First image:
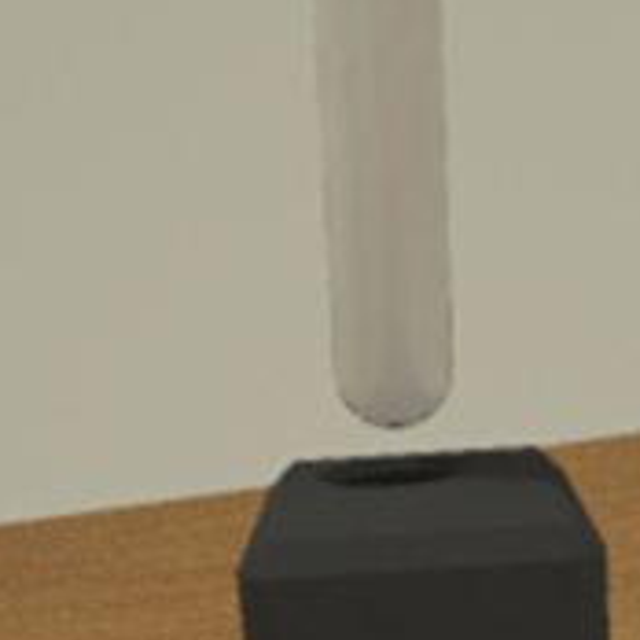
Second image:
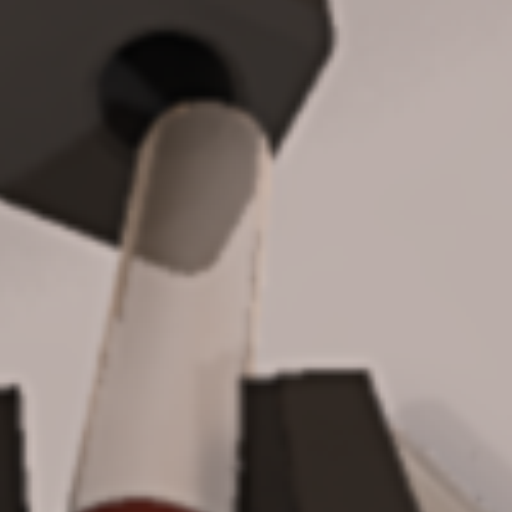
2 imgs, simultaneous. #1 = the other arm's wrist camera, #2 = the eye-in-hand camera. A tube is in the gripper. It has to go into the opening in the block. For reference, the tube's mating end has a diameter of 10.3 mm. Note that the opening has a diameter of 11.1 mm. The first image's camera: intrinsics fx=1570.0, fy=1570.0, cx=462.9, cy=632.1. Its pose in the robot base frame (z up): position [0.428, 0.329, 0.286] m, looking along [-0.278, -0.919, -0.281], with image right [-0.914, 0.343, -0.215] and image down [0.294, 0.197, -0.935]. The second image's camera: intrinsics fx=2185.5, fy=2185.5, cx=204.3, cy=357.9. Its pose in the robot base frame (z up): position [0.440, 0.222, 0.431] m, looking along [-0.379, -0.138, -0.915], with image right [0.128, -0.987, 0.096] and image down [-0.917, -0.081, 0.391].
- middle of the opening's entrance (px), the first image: x=394, y=471
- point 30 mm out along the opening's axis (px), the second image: x=169, y=285
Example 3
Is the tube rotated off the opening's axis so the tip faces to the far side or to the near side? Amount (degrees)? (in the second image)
far side, 1 degree
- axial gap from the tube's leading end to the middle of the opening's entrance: 3.2 mm
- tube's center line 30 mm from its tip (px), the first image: x=379, y=55
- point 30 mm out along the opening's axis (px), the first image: x=367, y=96
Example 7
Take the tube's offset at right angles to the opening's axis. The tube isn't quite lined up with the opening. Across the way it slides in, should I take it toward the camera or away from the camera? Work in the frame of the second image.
toward
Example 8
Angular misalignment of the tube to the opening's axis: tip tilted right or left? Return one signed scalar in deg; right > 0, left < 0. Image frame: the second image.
5
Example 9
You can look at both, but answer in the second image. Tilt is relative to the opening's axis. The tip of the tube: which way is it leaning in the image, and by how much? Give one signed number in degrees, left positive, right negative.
-5°
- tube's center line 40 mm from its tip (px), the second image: x=170, y=407
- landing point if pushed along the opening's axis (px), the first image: x=398, y=462
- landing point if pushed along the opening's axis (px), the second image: x=208, y=123
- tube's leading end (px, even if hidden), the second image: x=209, y=141
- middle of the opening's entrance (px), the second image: x=165, y=100
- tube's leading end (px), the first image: x=395, y=426
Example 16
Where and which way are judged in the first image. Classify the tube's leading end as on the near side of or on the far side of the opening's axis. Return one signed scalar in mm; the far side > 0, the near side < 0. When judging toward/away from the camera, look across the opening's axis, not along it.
4.0
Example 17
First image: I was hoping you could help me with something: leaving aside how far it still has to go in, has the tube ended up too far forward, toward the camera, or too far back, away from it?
back
